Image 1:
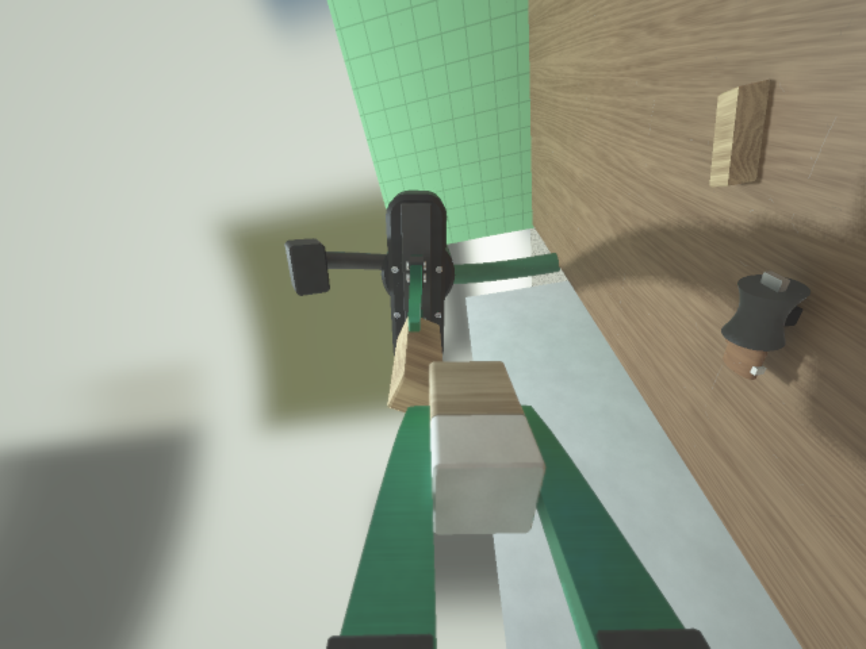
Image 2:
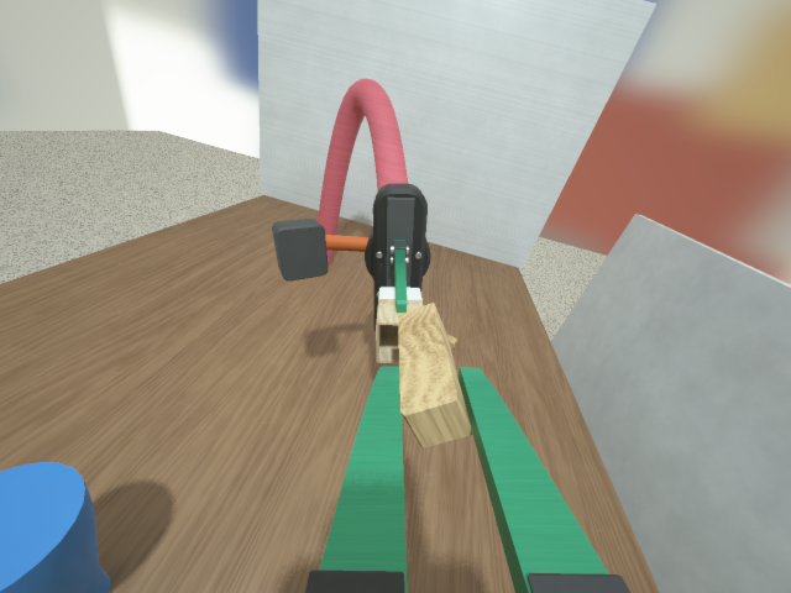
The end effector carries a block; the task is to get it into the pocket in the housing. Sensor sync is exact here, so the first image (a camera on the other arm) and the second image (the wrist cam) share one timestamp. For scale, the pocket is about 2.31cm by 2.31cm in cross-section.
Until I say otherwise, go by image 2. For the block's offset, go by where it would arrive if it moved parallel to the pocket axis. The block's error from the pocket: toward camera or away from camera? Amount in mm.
Toward camera, 17 mm.
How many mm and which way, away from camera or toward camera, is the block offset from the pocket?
17 mm toward the camera.
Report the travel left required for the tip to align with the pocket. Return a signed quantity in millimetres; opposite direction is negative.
11
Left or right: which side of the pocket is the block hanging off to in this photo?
right
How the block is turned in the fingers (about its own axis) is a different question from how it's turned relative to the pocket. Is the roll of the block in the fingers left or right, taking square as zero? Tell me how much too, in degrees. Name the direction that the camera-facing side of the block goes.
left, 24°
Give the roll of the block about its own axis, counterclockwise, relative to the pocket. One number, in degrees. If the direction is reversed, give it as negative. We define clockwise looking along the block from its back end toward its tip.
24
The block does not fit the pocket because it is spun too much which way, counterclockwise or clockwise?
counterclockwise
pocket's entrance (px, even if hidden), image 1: [465, 391]
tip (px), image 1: [416, 399]
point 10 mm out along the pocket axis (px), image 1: [462, 375]
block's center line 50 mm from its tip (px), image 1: [417, 338]
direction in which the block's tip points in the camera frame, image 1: [0.02, 0.45, -0.89]
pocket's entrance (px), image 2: [400, 344]
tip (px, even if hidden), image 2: [422, 322]
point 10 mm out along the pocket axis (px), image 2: [401, 356]
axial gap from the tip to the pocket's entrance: 7 mm
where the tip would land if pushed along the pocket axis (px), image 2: [420, 314]
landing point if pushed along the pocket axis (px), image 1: [415, 412]
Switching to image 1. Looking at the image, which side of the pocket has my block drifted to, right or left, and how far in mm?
Left, 19 mm
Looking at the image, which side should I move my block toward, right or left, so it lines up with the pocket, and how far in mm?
Right, 19 mm
